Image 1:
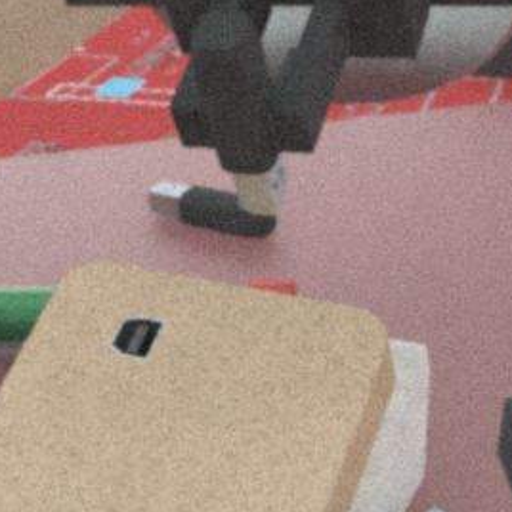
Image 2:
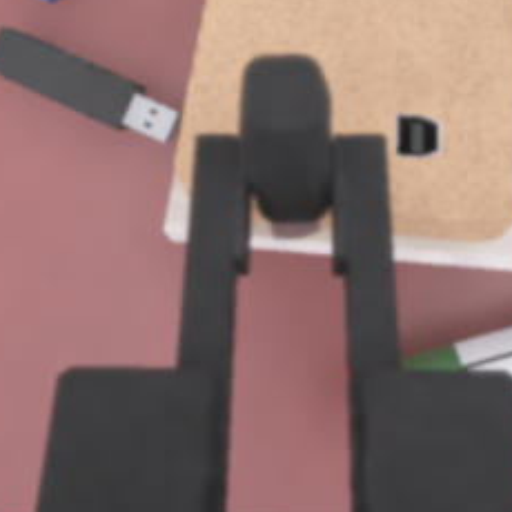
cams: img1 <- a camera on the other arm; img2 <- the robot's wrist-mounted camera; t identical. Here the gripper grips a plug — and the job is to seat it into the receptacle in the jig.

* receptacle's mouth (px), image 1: (136, 336)
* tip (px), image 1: (264, 198)
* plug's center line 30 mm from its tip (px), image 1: (232, 76)
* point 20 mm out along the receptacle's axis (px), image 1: (106, 271)
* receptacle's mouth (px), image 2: (417, 136)
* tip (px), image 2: (297, 214)
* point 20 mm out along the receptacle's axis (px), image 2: (434, 85)
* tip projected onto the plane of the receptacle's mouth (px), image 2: (299, 245)
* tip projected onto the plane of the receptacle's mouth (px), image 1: (281, 259)
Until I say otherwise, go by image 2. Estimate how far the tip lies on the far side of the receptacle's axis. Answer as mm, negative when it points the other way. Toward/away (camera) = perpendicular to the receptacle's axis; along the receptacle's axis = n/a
-26
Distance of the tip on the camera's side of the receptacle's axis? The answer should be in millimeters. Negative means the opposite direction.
26
